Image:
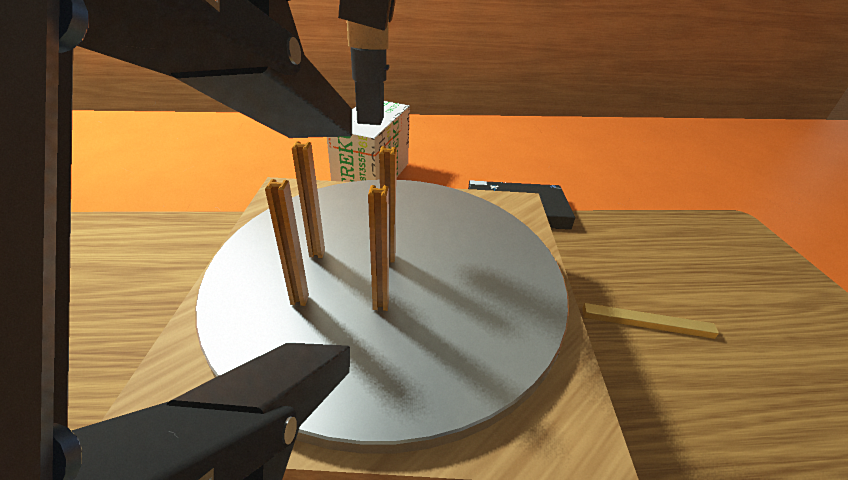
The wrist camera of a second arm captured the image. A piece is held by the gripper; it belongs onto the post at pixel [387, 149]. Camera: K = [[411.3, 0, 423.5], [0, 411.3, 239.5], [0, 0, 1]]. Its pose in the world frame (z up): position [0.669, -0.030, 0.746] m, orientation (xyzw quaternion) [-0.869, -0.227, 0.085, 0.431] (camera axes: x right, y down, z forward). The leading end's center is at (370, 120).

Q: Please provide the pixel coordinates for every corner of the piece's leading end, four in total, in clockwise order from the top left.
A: (361, 114), (384, 116), (380, 125), (356, 124)
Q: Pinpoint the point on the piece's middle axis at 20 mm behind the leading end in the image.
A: (369, 79)
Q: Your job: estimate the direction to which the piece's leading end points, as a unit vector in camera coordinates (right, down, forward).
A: [-0.05, 0.79, 0.61]
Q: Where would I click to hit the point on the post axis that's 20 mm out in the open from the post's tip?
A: (387, 104)
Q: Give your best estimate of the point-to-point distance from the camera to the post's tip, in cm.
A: 18.7 cm
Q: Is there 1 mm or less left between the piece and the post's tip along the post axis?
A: Yes
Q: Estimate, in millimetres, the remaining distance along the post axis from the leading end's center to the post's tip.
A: 1 mm
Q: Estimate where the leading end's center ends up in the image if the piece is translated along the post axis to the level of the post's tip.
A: (370, 121)
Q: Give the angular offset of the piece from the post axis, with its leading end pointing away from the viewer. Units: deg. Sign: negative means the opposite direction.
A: 0.0
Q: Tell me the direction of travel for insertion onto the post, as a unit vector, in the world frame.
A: [0.00, 0.00, -1.00]
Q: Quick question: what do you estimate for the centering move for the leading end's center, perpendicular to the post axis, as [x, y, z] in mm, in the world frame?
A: [23.6, -21.8, 0.0]
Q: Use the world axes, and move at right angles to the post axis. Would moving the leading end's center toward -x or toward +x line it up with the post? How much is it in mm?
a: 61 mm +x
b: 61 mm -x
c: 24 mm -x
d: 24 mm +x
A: d
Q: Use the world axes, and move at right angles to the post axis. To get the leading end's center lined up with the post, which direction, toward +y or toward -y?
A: -y
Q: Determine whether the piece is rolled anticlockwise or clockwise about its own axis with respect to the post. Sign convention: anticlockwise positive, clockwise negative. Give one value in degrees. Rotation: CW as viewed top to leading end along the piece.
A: -2.0
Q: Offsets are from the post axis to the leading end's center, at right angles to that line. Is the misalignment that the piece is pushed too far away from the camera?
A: Yes
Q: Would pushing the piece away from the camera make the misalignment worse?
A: Yes
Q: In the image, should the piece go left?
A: No
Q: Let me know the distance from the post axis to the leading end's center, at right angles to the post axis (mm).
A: 32
